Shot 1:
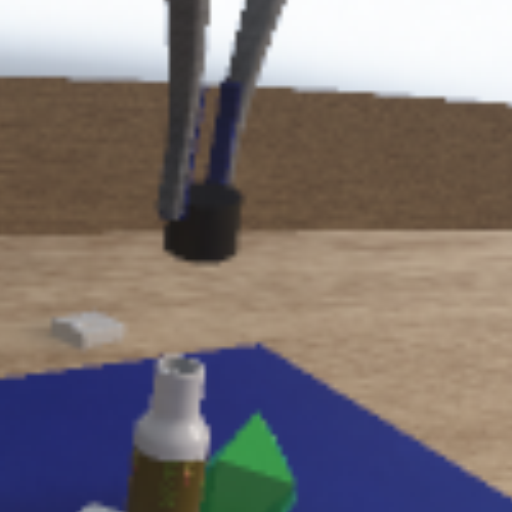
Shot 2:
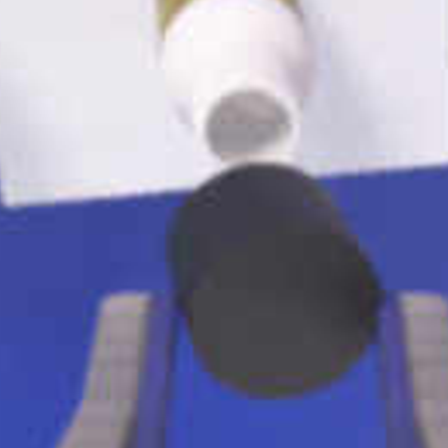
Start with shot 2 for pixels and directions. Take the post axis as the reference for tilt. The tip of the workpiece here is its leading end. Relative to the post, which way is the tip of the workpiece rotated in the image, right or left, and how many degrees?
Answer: Left, 7 degrees
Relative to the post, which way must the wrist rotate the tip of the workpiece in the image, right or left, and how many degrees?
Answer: Right, 7 degrees
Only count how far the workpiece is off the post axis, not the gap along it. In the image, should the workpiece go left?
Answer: No
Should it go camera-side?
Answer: No.
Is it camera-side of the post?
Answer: Yes.
